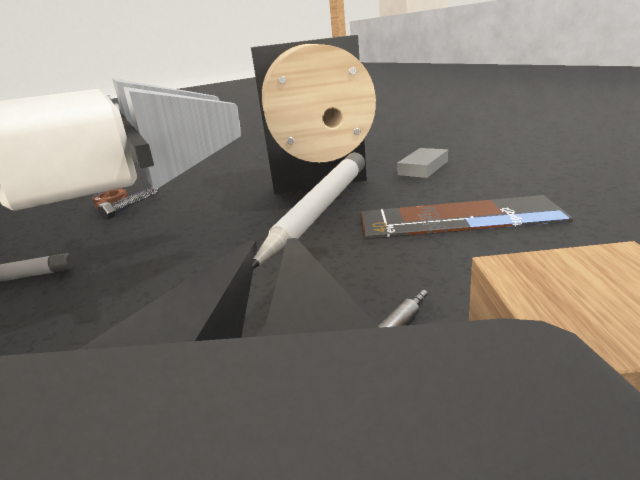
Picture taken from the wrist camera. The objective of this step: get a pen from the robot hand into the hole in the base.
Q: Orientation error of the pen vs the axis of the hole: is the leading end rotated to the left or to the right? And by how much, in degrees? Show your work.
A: Leading end at (356, 161)
50 mm back along its center line: (317, 200)
If it were straight, that would be at (380, 189)
The difference has a component of 58.6 px to the left
At about 2.12 px/mm, that's 58.6 / 2.12 = 27.6 mm
Its back end leans asin(27.6 / 50) = 34° that way, so its leading end points to the right
Answer: 34 degrees right

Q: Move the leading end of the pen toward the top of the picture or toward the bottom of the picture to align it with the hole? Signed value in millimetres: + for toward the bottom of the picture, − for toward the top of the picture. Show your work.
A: Leading end at (356, 161), hole at (332, 118)
Gap along the axis ≈ 75.9 mm
Pushed straight in, it lands at (332, 134)
Its miss has a component of 16.2 px toward the bottom of the picture
Scale that way ≈ 1.43 px/mm
Offset = 16.2 / 1.43 = 11.3 mm
Answer: -11.3

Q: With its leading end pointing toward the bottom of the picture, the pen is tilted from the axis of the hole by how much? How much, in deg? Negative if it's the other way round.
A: -8

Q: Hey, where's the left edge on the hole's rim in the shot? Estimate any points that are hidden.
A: (323, 118)

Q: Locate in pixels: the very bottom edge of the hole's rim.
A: (332, 128)

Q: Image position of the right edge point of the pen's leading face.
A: (363, 162)
